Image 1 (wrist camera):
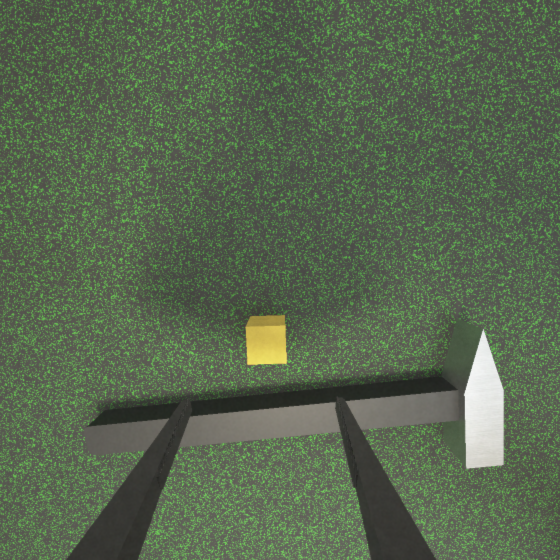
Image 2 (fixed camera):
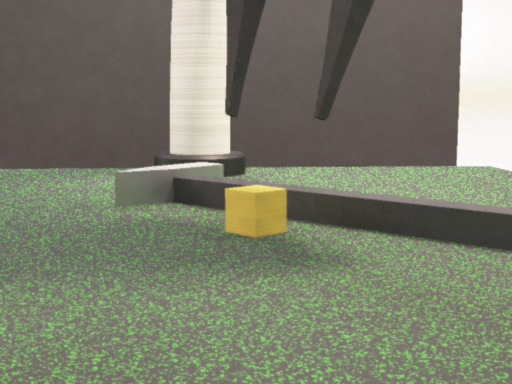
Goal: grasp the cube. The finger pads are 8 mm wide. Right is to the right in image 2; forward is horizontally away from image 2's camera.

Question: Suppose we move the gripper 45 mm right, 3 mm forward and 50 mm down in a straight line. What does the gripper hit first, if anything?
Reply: The hammer
